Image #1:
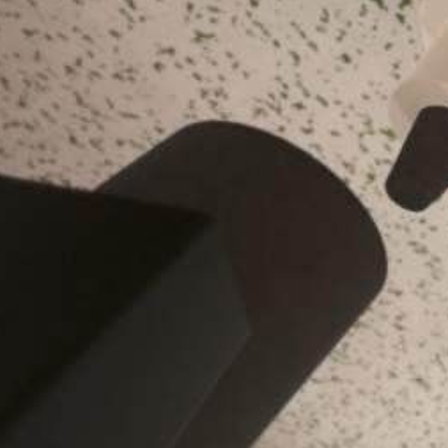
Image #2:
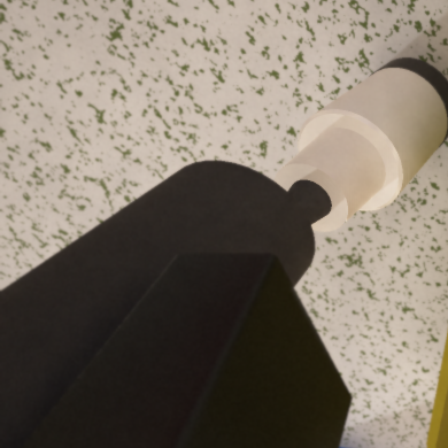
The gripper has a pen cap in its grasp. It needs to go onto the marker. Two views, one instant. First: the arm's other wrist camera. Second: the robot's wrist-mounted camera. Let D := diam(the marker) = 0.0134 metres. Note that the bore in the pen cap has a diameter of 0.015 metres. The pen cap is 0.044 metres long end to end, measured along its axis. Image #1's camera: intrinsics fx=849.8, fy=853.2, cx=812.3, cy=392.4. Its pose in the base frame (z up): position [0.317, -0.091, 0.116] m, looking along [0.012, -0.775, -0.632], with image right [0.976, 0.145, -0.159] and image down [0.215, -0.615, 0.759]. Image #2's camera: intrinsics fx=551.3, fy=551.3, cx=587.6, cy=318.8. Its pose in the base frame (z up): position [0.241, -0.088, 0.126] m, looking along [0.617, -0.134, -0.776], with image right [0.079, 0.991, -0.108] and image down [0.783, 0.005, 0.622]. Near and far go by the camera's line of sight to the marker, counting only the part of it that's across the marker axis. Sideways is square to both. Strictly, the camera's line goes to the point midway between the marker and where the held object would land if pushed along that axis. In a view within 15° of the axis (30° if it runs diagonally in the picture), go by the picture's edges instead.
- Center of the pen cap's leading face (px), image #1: (279, 223)
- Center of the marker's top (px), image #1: (406, 194)
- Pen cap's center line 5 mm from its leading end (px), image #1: (240, 258)
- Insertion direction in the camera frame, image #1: [0.16, -0.76, 0.63]
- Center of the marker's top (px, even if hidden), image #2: (280, 227)
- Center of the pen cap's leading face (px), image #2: (243, 226)
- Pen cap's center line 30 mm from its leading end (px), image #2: (68, 394)
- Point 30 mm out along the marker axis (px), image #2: (128, 365)
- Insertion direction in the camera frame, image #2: [0.11, -0.62, 0.78]
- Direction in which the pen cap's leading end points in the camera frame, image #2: [0.01, -0.61, 0.79]
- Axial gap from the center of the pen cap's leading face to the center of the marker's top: 9.6 mm
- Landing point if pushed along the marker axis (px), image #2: (283, 193)
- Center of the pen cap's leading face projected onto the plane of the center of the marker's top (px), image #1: (339, 154)
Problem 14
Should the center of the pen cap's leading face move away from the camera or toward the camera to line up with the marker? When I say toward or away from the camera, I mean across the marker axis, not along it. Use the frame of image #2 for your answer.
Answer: Away
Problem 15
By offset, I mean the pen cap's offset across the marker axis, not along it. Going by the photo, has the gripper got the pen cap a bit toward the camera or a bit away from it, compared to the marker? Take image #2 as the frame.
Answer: A bit toward the camera, 5.4 mm.
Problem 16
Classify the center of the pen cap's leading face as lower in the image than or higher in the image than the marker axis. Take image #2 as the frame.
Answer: Higher
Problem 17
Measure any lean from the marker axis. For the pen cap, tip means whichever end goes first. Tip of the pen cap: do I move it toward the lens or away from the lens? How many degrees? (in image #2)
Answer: Toward the lens, 5°
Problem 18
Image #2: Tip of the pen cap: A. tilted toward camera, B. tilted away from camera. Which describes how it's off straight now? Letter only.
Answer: B
